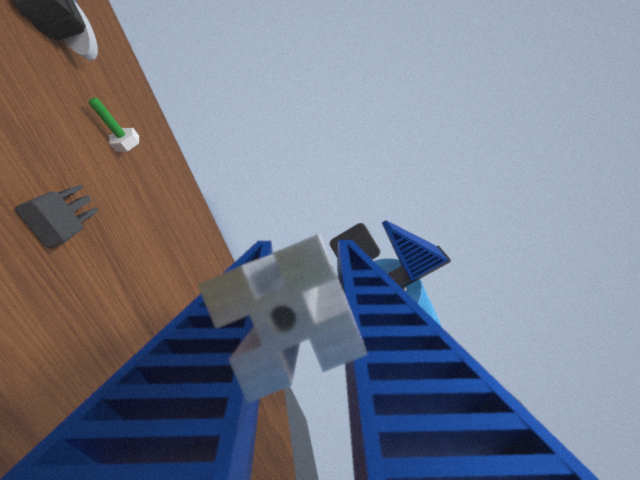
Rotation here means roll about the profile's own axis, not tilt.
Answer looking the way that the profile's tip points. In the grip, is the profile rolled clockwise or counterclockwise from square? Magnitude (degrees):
Counterclockwise, 22.2°
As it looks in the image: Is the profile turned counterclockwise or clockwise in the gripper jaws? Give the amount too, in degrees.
Counterclockwise, 22.2°
